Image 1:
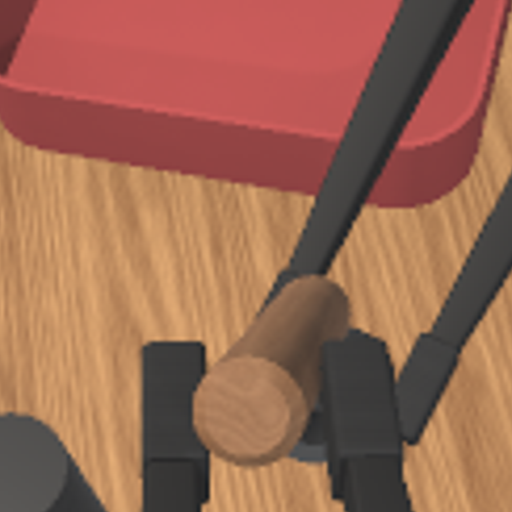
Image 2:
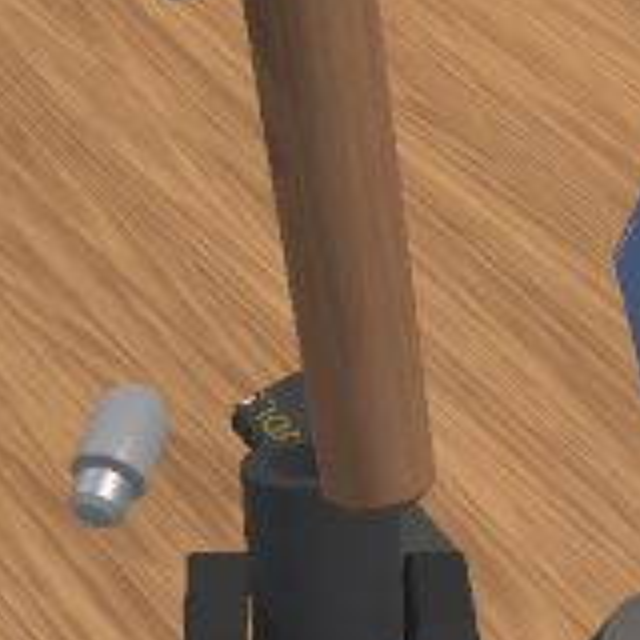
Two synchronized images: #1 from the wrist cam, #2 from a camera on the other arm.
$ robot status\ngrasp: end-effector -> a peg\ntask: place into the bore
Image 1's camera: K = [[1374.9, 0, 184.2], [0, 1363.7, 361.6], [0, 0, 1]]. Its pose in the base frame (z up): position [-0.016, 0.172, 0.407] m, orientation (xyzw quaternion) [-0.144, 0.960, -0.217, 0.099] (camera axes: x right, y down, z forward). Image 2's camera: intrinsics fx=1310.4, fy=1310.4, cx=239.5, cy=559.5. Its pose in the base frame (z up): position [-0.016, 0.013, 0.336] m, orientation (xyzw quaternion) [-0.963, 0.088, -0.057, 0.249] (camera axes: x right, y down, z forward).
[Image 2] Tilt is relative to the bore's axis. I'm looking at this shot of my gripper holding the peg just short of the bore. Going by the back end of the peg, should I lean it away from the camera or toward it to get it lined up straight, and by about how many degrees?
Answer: Away from the camera, 3°

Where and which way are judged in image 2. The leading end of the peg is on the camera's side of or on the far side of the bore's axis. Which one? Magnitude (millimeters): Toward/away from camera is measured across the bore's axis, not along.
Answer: 13.6 mm to the camera's side

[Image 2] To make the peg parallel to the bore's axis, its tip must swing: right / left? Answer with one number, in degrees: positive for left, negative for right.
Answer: 6

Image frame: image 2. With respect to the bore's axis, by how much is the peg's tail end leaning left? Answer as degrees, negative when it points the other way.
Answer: 6
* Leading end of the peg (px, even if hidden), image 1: (313, 312)
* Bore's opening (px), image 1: (312, 407)
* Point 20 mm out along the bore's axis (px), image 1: (282, 436)
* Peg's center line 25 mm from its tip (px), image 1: (296, 338)
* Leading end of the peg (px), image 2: (380, 496)
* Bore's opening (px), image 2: (319, 459)
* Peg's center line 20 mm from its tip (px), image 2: (353, 306)
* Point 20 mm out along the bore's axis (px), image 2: (311, 281)
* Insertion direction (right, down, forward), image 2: [0.07, 0.91, 0.40]
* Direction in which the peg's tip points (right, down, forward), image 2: [0.18, 0.88, 0.44]
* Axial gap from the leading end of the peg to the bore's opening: 0.6 mm
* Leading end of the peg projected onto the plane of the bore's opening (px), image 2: (381, 502)
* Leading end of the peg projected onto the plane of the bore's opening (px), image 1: (314, 311)
